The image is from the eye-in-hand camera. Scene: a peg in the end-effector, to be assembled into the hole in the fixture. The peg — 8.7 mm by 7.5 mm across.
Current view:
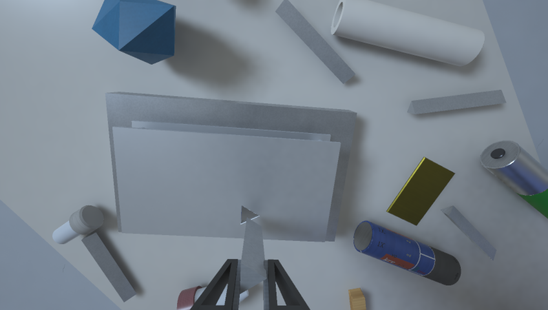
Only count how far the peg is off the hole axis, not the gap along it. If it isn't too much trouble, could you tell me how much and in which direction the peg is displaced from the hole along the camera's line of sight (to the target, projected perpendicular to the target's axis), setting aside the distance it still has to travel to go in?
1.2 mm away from the camera

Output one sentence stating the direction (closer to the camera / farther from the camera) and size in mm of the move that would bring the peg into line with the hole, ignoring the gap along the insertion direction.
Move it 1.2 mm closer to the camera.

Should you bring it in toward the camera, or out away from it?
In toward the camera

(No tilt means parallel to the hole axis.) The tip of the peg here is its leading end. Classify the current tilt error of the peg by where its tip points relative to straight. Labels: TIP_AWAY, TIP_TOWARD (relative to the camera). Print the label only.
TIP_AWAY

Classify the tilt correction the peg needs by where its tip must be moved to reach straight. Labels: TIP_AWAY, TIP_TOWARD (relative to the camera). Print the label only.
TIP_TOWARD

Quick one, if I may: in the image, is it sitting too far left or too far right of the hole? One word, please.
right

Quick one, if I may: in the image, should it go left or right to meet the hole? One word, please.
left
